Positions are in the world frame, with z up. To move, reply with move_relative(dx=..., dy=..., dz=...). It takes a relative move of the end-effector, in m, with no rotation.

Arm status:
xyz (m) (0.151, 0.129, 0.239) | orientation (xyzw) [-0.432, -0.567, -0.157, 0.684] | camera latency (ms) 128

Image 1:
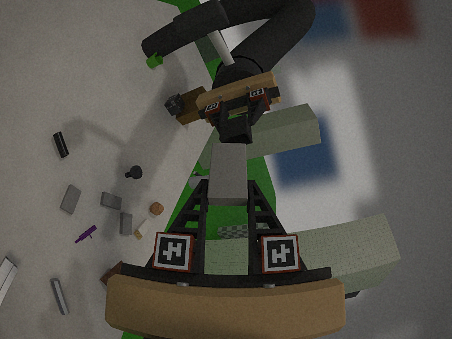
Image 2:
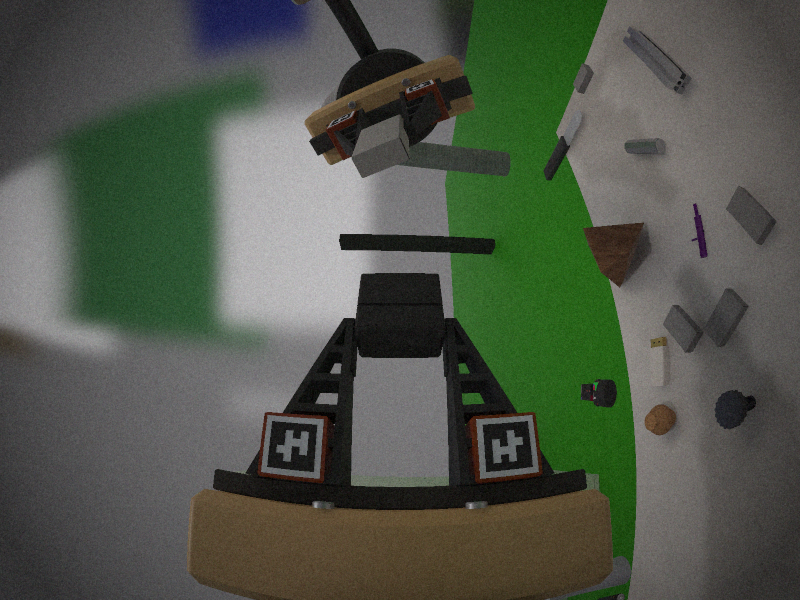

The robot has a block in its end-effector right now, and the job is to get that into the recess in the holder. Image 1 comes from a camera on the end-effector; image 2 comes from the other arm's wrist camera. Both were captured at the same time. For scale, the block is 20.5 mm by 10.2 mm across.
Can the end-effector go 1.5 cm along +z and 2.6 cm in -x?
move_relative(dx=-0.026, dy=0.000, dz=0.015)
